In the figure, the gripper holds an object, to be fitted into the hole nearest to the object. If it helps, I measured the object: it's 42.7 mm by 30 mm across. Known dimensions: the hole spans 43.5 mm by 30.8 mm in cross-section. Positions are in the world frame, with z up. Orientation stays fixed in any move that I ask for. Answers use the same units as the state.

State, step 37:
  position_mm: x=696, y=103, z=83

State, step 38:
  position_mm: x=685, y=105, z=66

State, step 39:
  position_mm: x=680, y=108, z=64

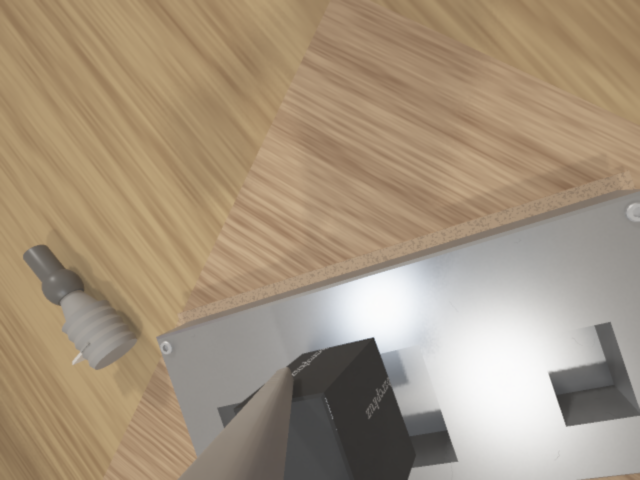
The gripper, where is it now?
x=680, y=108, z=64
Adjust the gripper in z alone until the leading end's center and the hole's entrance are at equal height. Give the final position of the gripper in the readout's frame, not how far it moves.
x=680, y=108, z=59
